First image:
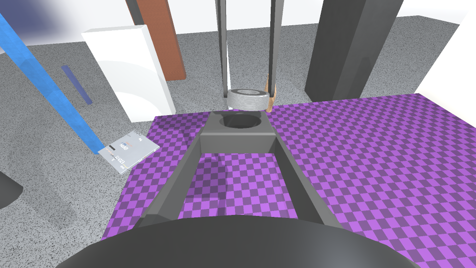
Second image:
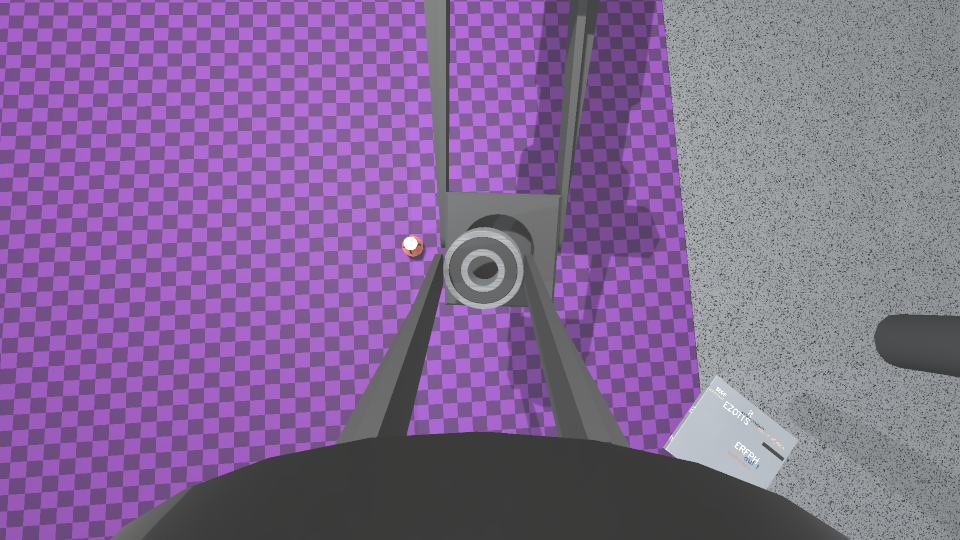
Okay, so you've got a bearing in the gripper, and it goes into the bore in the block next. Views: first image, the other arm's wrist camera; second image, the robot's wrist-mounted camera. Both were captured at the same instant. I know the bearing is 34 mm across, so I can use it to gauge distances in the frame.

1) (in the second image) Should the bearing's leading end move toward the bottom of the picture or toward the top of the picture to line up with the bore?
up
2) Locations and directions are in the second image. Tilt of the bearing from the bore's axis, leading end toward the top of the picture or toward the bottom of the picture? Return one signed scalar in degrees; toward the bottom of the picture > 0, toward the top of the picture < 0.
-1
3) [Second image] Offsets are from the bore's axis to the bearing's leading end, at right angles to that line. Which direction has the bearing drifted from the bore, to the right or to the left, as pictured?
It has drifted to the left.
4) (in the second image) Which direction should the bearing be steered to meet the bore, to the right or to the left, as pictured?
It should be steered to the right.
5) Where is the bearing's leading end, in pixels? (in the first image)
(247, 105)
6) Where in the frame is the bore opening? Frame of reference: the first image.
(240, 120)
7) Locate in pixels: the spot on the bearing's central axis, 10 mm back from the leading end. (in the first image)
(248, 93)
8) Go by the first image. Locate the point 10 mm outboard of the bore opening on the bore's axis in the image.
(240, 108)
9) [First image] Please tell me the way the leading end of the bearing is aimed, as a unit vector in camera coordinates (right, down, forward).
[-0.07, 0.92, 0.39]
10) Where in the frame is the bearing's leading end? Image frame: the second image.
(484, 265)
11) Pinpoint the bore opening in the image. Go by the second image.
(497, 251)
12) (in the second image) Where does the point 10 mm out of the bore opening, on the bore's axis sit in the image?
(498, 255)
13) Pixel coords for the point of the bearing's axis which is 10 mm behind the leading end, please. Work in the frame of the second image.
(483, 270)
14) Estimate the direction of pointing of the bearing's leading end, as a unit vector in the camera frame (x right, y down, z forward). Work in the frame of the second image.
[0.08, -0.24, 0.97]
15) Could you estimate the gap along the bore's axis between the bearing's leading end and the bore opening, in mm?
12
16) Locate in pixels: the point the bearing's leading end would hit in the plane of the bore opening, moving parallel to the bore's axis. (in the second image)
(484, 259)
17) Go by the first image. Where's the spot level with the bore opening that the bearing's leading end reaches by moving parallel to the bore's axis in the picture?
(247, 118)
